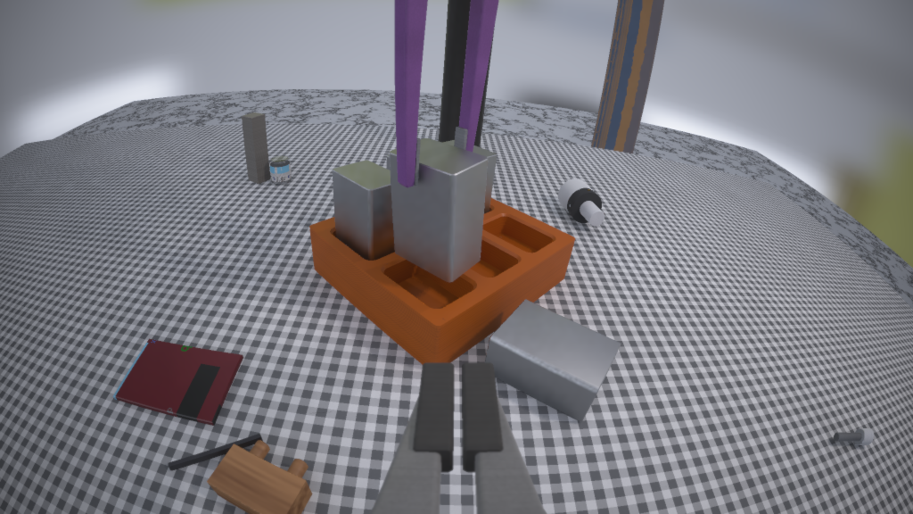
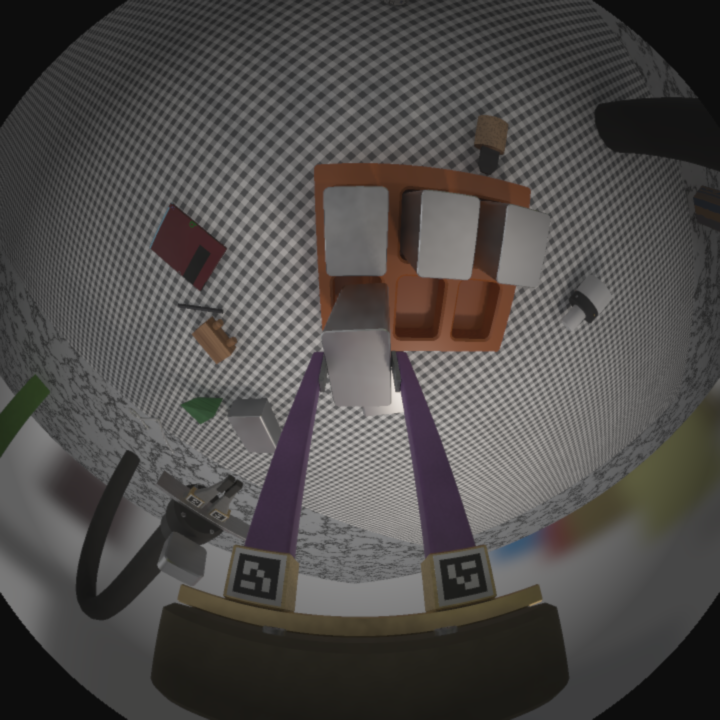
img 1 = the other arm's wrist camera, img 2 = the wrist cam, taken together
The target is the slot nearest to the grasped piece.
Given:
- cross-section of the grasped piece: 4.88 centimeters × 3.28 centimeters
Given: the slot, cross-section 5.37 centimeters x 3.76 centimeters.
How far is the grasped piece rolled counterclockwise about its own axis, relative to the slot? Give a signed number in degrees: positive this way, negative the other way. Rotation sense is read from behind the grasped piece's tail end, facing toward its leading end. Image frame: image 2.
5

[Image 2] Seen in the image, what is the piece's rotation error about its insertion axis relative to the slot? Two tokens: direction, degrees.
anticlockwise 5

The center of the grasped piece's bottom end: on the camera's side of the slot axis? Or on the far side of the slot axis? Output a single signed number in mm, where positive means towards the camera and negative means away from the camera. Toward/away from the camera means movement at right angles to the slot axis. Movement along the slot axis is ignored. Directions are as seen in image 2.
0.4

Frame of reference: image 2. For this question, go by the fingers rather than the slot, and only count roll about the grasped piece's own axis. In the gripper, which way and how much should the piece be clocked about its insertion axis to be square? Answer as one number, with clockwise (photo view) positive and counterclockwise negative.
5°

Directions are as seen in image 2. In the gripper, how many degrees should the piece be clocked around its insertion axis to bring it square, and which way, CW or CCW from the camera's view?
5° CW

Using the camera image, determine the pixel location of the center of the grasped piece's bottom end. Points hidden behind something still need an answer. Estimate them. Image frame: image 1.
(437, 256)

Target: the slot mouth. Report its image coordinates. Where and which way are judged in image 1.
(428, 276)

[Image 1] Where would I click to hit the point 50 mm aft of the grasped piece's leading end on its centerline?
(437, 187)

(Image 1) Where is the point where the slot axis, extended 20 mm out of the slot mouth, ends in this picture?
(429, 251)

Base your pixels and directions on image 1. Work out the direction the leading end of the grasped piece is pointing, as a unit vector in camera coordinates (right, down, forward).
[-0.03, 0.81, 0.59]

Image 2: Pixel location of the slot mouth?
(357, 308)

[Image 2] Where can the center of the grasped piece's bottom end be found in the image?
(367, 315)

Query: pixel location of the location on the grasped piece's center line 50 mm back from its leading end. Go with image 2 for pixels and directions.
(362, 351)

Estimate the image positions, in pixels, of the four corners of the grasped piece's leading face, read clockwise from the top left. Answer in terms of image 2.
(342, 285), (387, 283), (390, 342), (349, 343)

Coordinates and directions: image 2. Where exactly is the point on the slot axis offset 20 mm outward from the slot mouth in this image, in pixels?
(357, 319)

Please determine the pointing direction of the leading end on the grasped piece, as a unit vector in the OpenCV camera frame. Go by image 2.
[0.09, -0.56, 0.82]

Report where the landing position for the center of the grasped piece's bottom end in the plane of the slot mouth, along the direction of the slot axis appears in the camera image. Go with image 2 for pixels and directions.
(366, 308)

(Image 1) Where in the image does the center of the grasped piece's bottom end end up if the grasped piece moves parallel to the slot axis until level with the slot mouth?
(435, 272)
